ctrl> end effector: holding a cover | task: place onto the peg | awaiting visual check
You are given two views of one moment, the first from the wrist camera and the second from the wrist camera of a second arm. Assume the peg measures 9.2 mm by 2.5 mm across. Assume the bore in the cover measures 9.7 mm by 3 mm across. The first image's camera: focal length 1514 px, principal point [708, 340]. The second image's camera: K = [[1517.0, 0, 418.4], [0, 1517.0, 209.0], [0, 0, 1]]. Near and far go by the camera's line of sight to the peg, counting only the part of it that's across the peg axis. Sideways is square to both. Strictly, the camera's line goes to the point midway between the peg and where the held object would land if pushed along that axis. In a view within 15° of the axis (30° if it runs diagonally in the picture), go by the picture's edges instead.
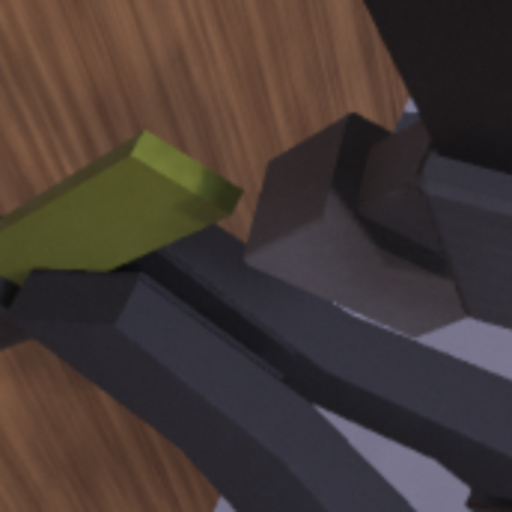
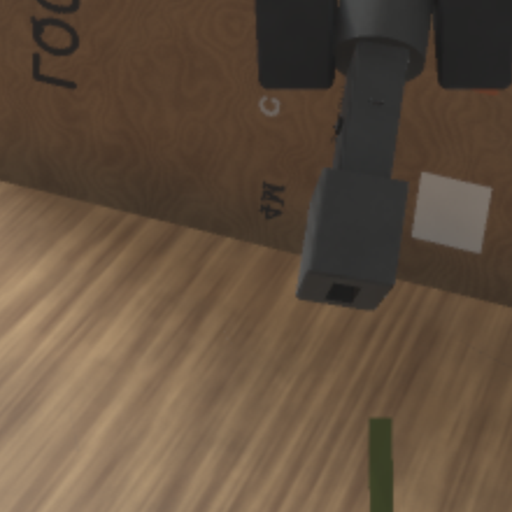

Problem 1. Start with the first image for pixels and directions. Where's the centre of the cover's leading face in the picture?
[343, 251]
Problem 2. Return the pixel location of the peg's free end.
[188, 173]
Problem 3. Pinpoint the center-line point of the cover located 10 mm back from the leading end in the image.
[419, 215]
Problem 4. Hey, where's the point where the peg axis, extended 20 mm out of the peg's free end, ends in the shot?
[299, 115]
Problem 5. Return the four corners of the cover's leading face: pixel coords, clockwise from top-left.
[267, 157], [436, 241], [416, 341], [239, 263]
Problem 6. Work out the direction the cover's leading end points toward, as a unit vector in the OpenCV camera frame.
[-0.71, 0.23, 0.67]
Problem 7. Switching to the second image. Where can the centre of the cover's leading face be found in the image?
[342, 293]
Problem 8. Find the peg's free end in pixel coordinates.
[380, 424]
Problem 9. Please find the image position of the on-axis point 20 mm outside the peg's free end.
[380, 248]
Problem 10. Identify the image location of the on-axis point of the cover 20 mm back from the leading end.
[369, 114]
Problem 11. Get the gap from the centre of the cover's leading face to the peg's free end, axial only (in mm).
12.4 mm
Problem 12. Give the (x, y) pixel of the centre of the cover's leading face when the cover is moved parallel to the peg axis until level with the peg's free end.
[342, 410]
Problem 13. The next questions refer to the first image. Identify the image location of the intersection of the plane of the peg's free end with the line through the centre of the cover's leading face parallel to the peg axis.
[274, 276]
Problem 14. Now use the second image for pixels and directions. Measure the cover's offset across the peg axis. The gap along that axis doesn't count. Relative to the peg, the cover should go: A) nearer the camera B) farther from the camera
B
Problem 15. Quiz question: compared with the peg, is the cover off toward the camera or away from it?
Toward it
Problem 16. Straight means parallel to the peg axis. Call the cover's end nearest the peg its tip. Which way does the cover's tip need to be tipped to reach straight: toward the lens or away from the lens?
Toward the lens, by 2.3°.
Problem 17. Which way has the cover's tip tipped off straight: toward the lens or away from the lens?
Away from the lens, by 2.3°.
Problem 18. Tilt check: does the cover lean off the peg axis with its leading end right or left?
Left
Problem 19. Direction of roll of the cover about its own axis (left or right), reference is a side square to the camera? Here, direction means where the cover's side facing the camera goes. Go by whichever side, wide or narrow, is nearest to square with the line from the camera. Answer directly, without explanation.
Right
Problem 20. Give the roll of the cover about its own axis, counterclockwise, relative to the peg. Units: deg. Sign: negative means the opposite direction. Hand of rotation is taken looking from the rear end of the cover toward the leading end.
7.9
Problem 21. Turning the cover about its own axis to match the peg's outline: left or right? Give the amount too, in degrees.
Left, 7.9°
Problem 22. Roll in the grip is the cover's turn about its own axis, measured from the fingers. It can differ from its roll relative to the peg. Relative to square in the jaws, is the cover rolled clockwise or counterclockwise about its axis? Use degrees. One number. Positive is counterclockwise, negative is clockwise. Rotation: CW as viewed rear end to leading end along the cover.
7.8
